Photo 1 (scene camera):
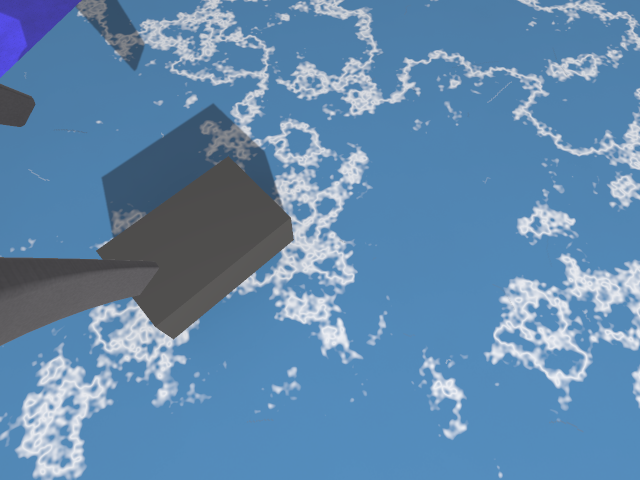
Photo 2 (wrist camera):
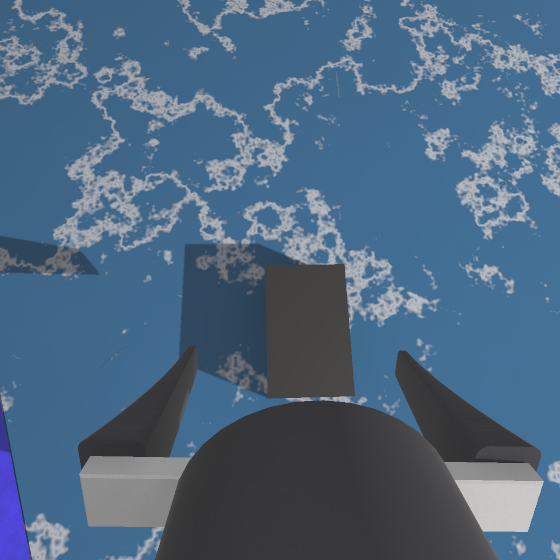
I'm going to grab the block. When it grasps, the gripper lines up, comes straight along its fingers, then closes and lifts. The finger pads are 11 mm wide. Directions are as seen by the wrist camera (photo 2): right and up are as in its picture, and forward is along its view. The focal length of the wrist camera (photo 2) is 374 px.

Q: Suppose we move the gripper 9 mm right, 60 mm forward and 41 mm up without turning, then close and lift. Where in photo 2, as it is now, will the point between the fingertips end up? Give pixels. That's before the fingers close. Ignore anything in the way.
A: (308, 260)

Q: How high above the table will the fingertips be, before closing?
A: 25 mm

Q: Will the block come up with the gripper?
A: No.

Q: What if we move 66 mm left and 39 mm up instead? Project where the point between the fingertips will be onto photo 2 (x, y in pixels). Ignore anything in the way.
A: (121, 257)

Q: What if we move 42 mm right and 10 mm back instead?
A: (418, 366)
